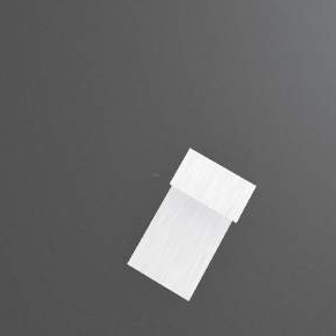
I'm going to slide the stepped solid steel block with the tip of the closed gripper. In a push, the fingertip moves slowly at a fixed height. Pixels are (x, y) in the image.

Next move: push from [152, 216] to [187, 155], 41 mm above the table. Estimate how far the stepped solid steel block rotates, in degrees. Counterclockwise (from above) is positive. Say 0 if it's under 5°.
-40
